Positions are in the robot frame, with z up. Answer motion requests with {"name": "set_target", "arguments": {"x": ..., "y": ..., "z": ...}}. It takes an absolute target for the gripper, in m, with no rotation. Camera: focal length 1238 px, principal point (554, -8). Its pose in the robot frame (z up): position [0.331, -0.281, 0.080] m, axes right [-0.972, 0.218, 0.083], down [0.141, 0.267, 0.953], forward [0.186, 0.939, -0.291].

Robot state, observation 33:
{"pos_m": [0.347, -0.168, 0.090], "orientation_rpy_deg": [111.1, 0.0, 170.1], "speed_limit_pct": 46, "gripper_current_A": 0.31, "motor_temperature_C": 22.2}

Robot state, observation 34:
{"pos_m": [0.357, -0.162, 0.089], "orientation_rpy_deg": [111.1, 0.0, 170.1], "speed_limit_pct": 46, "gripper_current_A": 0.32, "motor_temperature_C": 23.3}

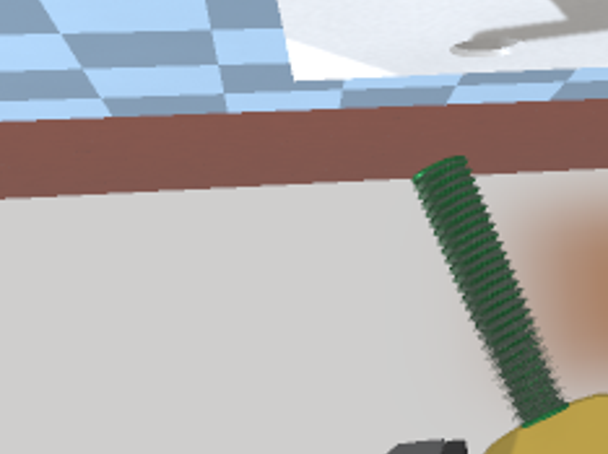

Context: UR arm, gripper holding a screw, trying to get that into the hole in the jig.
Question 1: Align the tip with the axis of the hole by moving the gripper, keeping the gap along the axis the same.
{"name": "set_target", "arguments": {"x": 0.352, "y": -0.159, "z": 0.089}}
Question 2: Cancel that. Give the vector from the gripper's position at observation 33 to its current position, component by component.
[0.010, 0.006, -0.001]
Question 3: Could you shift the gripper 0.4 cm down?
{"name": "set_target", "arguments": {"x": 0.357, "y": -0.162, "z": 0.085}}
